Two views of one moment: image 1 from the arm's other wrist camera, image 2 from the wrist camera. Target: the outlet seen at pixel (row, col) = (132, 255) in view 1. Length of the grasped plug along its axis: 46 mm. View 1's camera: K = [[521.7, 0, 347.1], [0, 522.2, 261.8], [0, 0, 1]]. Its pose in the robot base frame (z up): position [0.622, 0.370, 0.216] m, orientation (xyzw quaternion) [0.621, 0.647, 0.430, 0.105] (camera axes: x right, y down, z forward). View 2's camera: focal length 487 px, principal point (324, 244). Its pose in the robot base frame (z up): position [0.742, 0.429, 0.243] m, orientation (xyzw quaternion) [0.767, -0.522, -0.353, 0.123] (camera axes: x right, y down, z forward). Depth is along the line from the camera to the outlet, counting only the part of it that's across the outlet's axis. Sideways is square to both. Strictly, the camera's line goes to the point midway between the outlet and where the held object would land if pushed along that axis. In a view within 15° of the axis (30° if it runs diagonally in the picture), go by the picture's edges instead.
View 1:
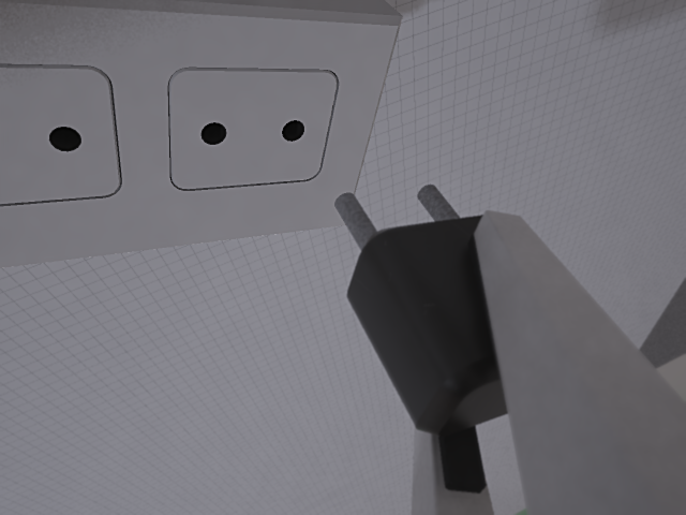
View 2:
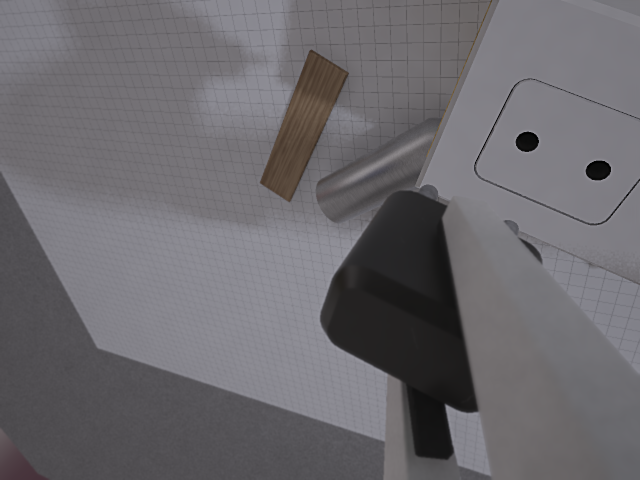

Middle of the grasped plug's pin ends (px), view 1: (386, 195)
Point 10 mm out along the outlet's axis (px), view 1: (268, 156)
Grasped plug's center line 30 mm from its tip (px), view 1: (465, 309)
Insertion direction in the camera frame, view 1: [-0.40, -0.69, 0.61]
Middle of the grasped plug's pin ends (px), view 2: (468, 209)
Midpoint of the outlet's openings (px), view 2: (562, 156)
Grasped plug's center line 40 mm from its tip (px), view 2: (420, 326)
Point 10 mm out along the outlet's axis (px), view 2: (559, 173)
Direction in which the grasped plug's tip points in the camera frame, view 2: [0.41, -0.53, 0.74]
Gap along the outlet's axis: 33 mm
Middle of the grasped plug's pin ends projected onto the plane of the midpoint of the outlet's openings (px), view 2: (492, 148)
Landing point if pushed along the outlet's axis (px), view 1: (324, 110)
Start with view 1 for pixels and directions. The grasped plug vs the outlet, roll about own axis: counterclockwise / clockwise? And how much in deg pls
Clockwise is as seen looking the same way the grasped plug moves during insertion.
0°
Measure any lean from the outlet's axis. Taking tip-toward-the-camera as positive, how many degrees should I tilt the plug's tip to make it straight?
-2 degrees
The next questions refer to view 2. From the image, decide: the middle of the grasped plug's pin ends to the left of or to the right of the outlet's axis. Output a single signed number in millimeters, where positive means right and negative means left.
-17
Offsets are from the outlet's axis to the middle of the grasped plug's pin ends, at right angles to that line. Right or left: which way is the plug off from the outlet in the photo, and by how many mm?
Left, 17 mm
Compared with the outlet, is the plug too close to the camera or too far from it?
Too far
